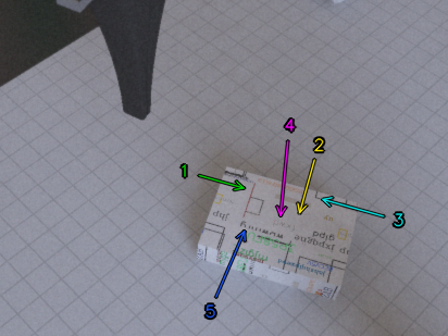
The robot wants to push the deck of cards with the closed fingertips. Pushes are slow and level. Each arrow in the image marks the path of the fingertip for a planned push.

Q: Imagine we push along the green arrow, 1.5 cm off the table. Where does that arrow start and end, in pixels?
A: From (198, 175) to (243, 188)

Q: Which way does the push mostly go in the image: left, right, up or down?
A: right

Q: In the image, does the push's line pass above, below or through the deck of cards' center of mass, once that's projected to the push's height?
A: Above it

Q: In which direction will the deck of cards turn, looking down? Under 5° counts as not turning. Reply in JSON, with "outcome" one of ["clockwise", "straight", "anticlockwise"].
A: {"outcome": "clockwise"}
